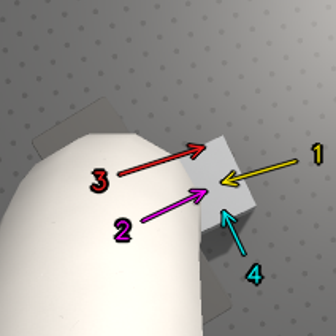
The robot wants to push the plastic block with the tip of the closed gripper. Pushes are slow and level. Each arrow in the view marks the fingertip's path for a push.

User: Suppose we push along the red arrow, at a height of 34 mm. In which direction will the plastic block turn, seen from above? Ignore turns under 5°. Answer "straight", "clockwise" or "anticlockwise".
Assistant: clockwise

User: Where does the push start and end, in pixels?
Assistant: From (119, 174) to (202, 147)
